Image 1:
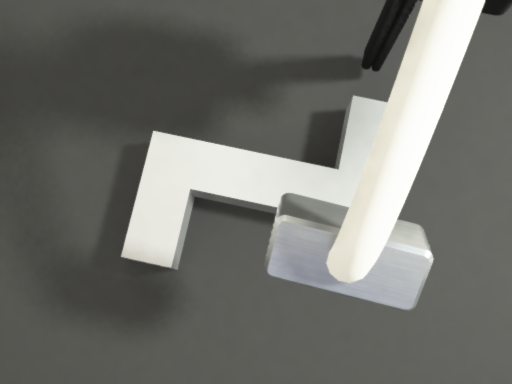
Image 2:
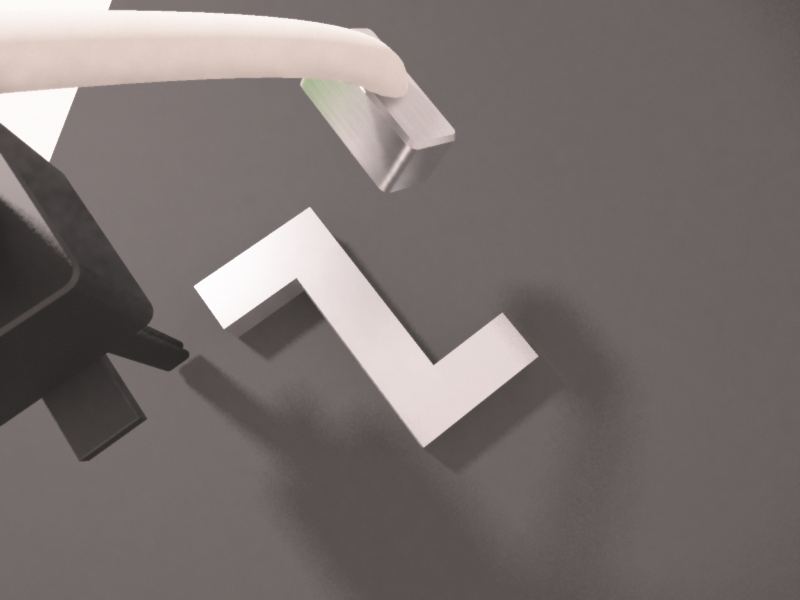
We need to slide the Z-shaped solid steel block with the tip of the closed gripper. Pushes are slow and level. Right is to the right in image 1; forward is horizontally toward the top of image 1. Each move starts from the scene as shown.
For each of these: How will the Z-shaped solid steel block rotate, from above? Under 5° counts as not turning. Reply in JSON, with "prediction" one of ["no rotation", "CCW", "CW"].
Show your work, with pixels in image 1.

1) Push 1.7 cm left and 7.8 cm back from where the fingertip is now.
Center of mass: (264, 183)
Path: (372, 60) to (346, 192)
Looking along the push, its line passes 4.6 cm left of the center of mass.
Pushing on the left turns it clockwise.
Answer: {"prediction": "CW"}

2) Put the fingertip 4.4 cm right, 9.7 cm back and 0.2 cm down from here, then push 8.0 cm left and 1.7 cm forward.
Center of mass: (264, 183)
Path: (456, 226) to (311, 196)
Looking along the push, its line passes 0.1 cm left of the center of mass.
That leaves almost no lever to turn it.
Answer: {"prediction": "no rotation"}

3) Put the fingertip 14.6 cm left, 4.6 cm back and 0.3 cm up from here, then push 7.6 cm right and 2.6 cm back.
Center of mass: (264, 183)
Path: (115, 134) to (250, 179)
The line of the push goes through the center of mass.
That leaves almost no lever to turn it.
Answer: {"prediction": "no rotation"}

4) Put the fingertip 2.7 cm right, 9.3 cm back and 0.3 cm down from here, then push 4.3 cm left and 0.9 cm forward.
Center of mass: (264, 183)
Path: (426, 219) to (348, 203)
The line of the push goes through the center of mass.
That leaves almost no lever to turn it.
Answer: {"prediction": "no rotation"}

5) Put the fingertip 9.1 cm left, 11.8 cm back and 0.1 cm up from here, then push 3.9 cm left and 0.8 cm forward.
Center of mass: (264, 183)
Path: (212, 264) to (141, 249)
Looking along the push, its line passes 4.9 cm left of the center of mass.
Pushing on the left turns it clockwise.
Answer: {"prediction": "CW"}

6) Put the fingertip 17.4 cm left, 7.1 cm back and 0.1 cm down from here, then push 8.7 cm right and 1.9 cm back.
Center of mass: (264, 183)
Path: (64, 180) to (218, 213)
Looking along the push, its line passes 2.1 cm right of the center of mass.
Pushing on the right turns it counterclockwise.
Answer: {"prediction": "CCW"}
